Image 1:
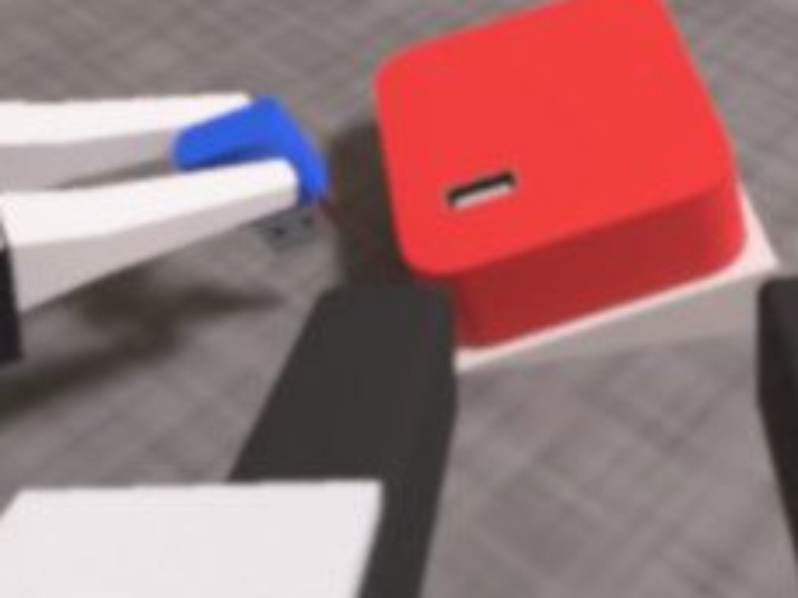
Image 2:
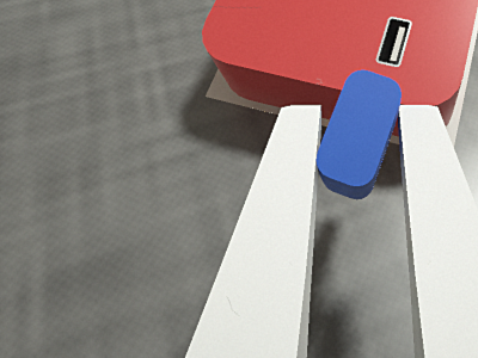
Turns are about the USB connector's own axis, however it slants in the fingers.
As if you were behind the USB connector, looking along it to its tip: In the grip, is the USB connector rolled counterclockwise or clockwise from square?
clockwise
